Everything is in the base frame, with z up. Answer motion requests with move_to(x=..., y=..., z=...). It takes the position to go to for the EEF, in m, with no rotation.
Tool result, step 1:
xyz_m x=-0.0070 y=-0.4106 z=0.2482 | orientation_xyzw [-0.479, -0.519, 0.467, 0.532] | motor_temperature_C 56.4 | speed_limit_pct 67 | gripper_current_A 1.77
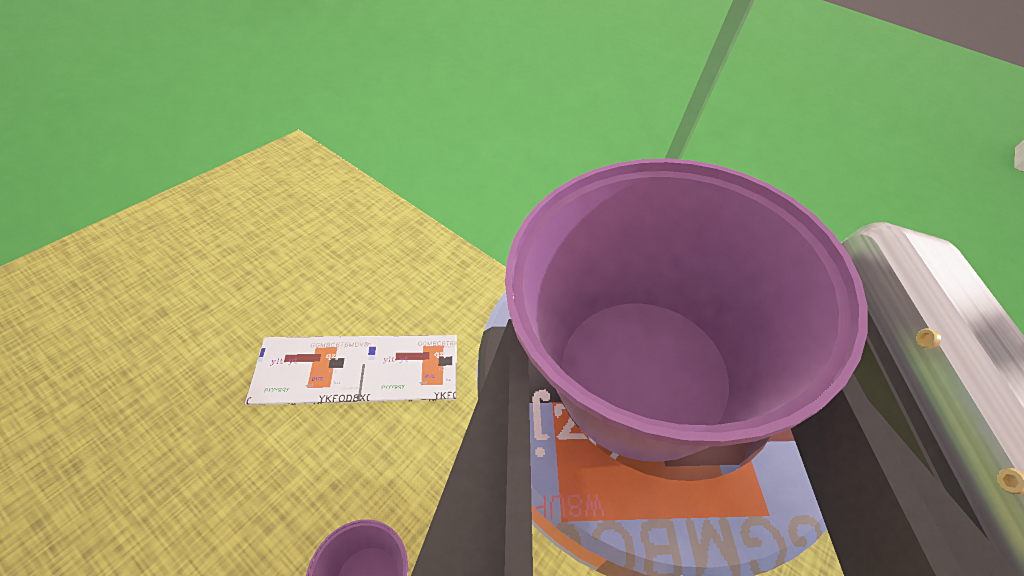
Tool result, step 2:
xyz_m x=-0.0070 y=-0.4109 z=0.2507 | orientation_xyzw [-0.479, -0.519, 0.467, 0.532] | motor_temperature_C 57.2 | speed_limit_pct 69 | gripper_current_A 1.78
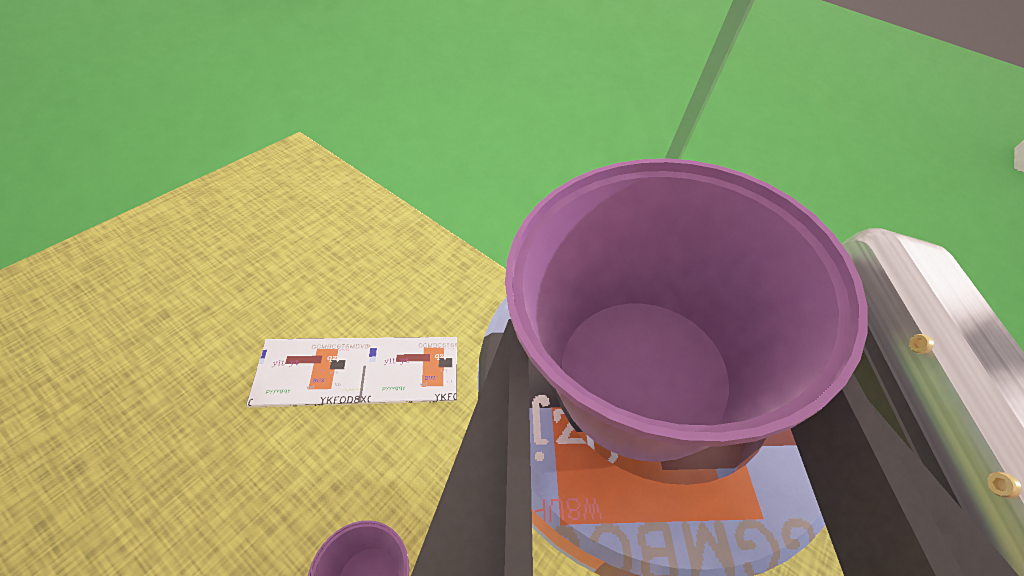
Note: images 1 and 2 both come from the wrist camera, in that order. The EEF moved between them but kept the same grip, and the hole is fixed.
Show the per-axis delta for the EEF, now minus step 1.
x=0.0000 y=-0.0003 z=0.0025
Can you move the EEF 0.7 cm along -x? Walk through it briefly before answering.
Now at x=-0.0070 y=-0.4109 z=0.2507
Move by x=-0.0070 y=0.0000 z=0.0000
x: -0.0070 - 0.0070 = -0.0140
y: -0.4109 + 0.0000 = -0.4109
z: 0.2507 + 0.0000 = 0.2507
Answer: move_to(x=-0.0140, y=-0.4109, z=0.2507)
